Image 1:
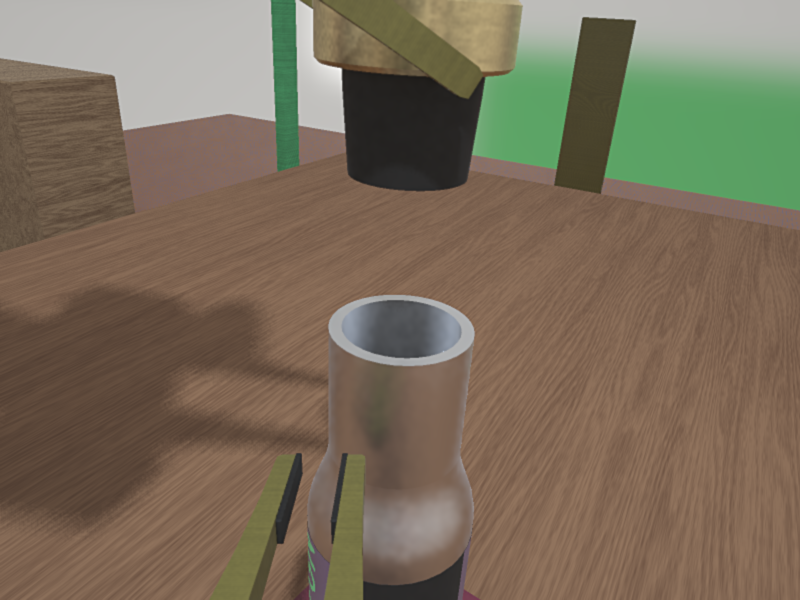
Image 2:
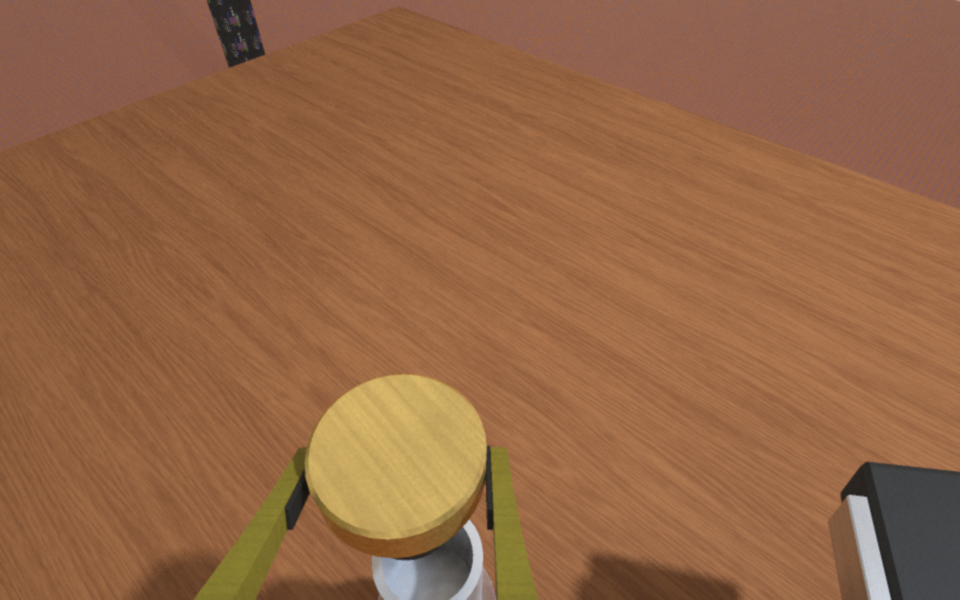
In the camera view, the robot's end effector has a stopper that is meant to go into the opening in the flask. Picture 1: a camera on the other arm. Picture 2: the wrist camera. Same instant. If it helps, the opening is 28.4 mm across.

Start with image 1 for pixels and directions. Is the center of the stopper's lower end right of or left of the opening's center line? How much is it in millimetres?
Left, 0.7 mm
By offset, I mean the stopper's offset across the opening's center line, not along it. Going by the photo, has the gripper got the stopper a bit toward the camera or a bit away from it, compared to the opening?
A bit away from the camera, 2.3 mm.
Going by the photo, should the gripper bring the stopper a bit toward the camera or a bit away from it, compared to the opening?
A bit toward the camera, 2.3 mm.
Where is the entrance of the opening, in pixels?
(401, 326)
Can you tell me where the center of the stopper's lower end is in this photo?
(407, 174)
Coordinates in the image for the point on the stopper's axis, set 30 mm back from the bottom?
(416, 19)
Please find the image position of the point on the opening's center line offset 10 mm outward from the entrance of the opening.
(404, 288)
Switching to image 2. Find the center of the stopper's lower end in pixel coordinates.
(409, 509)
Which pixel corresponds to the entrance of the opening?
(427, 556)
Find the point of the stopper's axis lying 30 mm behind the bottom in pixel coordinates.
(398, 454)
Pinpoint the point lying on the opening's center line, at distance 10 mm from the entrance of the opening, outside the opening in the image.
(425, 544)
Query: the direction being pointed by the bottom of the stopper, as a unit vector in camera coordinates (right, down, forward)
[0.00, 0.68, 0.73]
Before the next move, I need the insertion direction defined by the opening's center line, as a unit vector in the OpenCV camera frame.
[0.00, 0.68, 0.73]
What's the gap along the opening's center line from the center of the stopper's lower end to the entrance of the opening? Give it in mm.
35.8 mm
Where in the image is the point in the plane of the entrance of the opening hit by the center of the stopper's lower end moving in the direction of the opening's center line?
(419, 556)
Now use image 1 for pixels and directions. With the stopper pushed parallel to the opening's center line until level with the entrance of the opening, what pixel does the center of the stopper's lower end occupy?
(399, 321)
